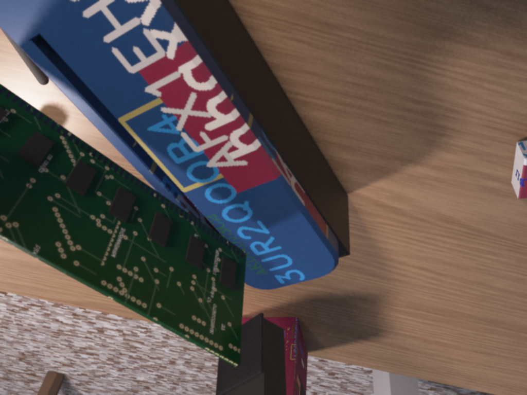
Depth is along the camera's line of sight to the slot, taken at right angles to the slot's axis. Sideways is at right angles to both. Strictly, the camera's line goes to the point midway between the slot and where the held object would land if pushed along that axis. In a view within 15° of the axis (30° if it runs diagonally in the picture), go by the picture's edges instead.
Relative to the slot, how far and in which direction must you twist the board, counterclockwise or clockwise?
Twist it 16° clockwise.
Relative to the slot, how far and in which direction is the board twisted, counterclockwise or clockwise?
It's twisted 16° counterclockwise.
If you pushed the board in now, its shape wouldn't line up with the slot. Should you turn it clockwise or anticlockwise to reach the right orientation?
Turn it clockwise.
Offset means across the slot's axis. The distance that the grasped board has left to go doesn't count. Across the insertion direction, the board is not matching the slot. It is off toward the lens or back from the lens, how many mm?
Back from the lens, 1.6 mm.
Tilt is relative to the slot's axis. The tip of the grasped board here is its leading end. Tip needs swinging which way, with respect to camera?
Toward the camera.
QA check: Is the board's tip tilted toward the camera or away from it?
The tip is tilted 7° away from the camera.
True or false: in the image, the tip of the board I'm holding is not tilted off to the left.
False
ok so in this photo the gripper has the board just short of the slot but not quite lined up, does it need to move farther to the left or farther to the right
farther to the right
